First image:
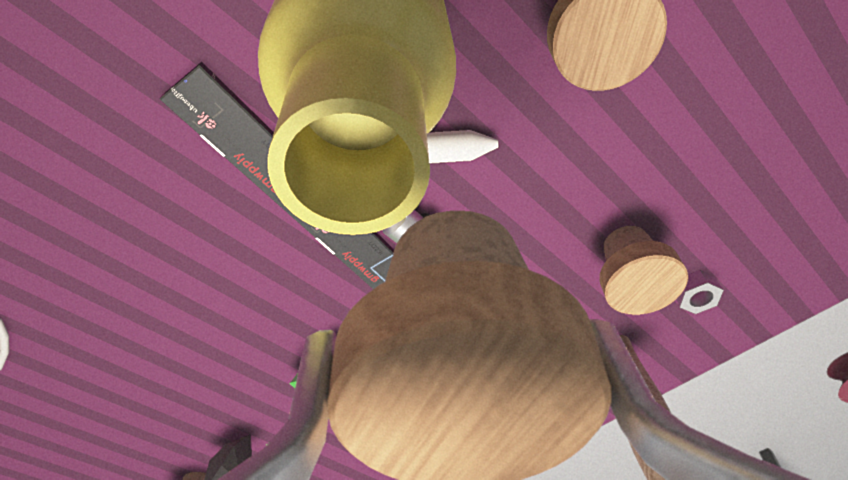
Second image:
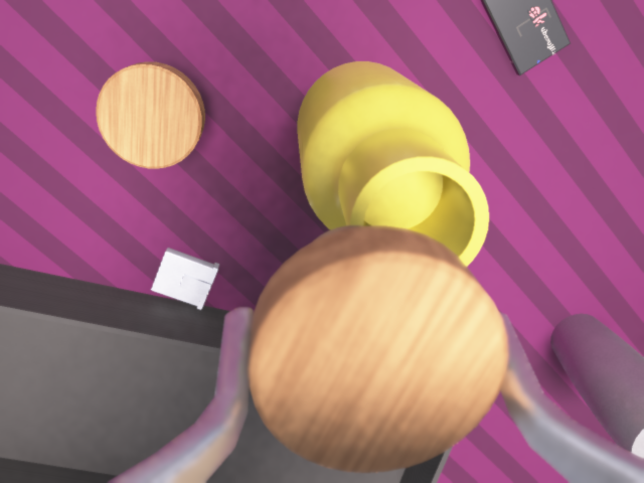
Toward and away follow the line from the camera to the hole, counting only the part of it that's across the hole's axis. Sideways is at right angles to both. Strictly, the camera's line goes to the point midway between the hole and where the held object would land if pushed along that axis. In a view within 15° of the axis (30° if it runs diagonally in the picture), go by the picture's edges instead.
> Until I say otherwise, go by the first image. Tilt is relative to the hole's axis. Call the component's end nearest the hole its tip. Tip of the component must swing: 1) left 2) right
1
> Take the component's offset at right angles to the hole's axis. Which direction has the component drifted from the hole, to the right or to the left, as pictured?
It has drifted to the right.
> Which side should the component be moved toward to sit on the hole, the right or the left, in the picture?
left
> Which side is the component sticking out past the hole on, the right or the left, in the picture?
right
